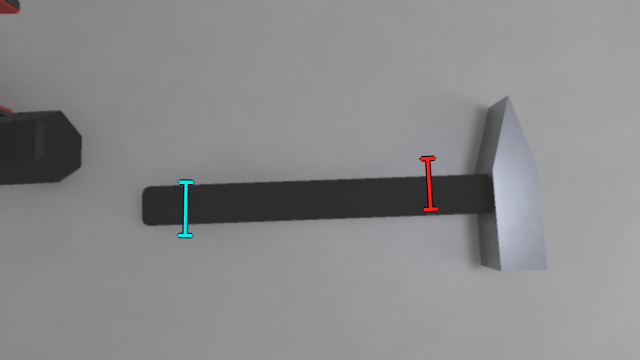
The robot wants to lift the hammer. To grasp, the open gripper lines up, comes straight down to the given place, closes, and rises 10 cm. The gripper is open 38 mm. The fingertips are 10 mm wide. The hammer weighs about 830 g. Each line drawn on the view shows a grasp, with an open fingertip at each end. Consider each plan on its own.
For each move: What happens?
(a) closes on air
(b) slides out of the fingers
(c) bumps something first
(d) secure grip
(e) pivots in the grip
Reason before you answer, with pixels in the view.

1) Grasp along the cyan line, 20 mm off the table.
Open fingertips: (186, 182) and (185, 235)
Way in: clear.
The fingers overlap it by 4 mm from their tips.
Width at the pads: 27 mm
Once gripped, the pads press on it head-on.
Weight: about 830 g
Center of mass: (483, 199), 216 mm horizontally from the middle of where it's gripped
That's more twist than the pads can resist.
Answer: e

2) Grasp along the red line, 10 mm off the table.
Open fingertips: (427, 158) and (430, 209)
Way in: a finger hits the hammer at (429, 209).
Answer: c
